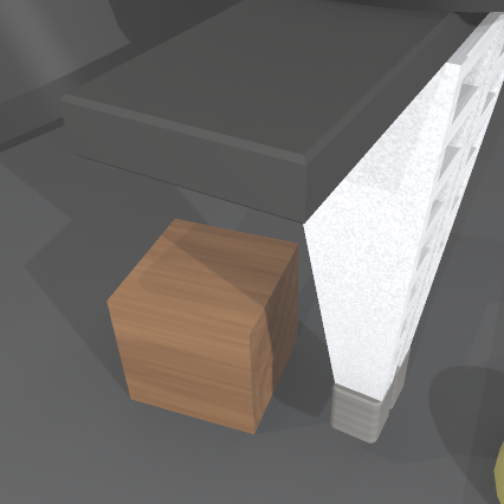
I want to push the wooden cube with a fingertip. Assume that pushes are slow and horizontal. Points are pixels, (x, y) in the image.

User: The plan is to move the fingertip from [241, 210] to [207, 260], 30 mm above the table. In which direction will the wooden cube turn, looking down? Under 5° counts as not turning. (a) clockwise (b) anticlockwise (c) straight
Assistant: b

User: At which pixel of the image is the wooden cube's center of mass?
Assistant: [213, 322]

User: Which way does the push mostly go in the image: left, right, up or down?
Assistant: down
